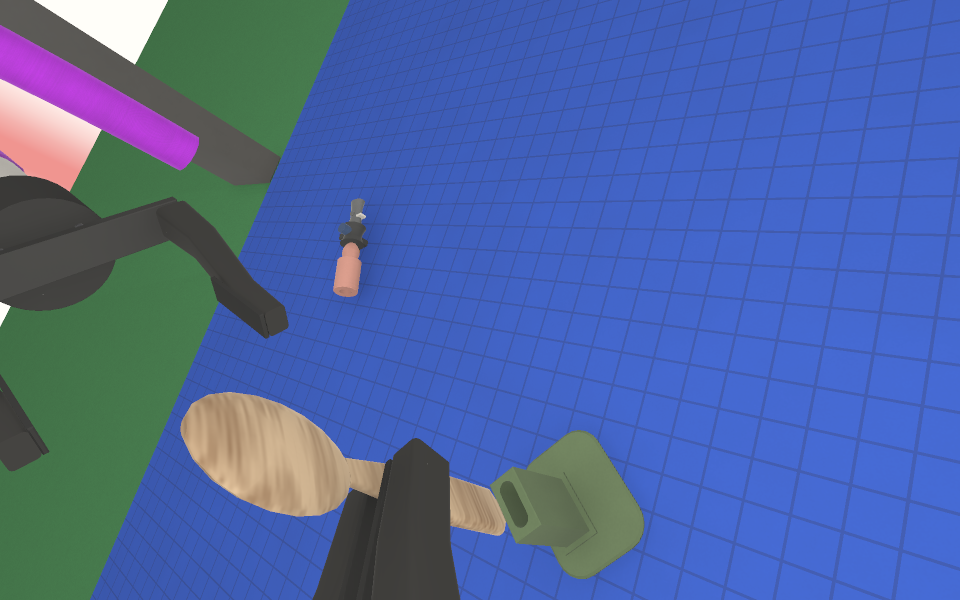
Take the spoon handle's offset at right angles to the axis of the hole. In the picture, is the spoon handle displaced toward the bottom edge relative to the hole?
Yes
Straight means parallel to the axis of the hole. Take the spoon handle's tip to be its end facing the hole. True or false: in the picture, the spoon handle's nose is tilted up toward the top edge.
False
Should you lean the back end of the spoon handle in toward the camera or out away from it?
away
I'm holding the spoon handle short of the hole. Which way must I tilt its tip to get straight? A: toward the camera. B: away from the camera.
A
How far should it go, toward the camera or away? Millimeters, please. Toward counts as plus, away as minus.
-3 mm
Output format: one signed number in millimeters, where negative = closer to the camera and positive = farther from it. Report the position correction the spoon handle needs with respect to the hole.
3
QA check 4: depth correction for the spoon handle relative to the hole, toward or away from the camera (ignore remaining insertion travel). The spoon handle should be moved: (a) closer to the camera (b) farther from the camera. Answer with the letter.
b
